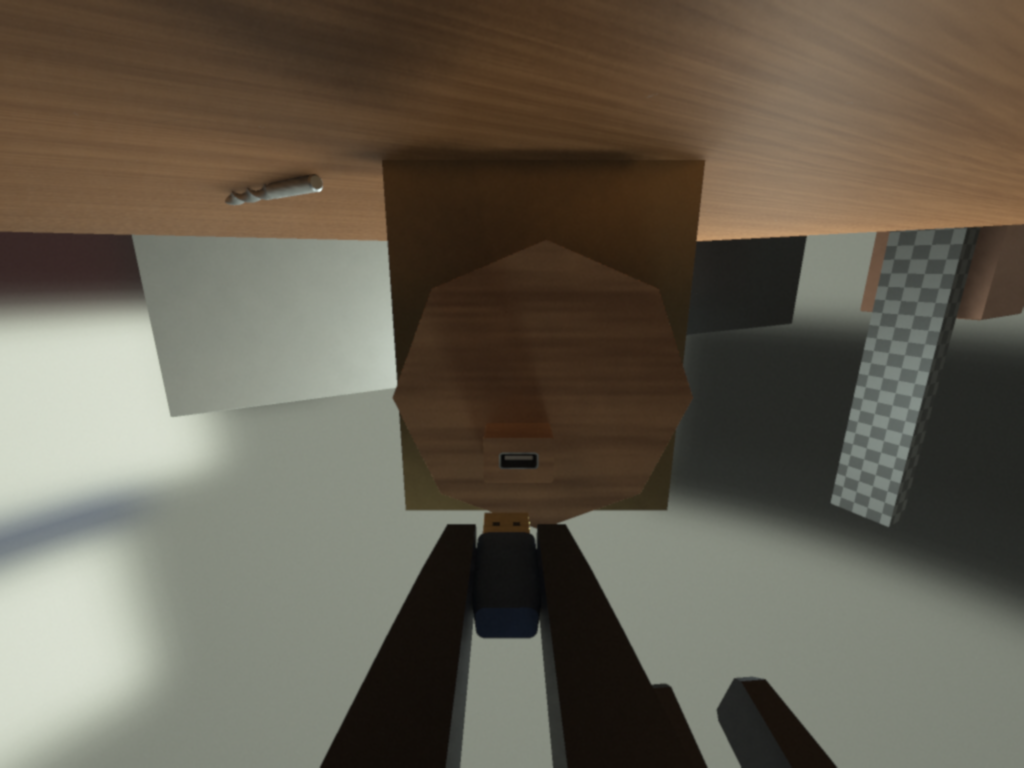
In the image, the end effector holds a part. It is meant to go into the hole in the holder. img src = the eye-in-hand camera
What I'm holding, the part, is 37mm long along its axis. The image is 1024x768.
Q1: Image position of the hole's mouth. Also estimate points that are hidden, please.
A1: (518, 460)
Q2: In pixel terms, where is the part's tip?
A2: (506, 519)
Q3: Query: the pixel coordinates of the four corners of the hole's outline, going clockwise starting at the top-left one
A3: (500, 454), (536, 454), (536, 467), (500, 467)
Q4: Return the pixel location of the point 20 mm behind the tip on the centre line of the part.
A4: (506, 567)
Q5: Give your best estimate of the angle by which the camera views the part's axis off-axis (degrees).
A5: 32.0°
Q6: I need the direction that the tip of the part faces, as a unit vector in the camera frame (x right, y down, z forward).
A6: [0.00, -0.27, 0.96]
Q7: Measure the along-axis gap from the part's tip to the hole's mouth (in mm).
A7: 35.7 mm
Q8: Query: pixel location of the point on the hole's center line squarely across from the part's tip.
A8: (522, 516)
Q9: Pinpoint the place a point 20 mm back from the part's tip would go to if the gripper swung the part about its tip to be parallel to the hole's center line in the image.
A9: (506, 567)
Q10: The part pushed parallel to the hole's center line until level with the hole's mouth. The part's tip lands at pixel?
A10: (506, 463)
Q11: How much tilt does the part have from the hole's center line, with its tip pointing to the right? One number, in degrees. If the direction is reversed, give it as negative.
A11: -0.2
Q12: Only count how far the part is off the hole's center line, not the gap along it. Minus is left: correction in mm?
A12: 4.3 mm
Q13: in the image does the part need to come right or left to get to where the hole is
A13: right
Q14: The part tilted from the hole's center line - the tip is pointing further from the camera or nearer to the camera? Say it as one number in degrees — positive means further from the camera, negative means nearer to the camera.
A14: -0.1
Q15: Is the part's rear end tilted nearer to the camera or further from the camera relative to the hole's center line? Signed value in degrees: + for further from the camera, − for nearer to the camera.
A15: 0.1
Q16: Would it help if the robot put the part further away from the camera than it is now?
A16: No
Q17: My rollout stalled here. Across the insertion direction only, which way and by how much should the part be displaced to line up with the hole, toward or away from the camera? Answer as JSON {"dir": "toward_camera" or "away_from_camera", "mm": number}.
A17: {"dir": "toward_camera", "mm": 0.7}
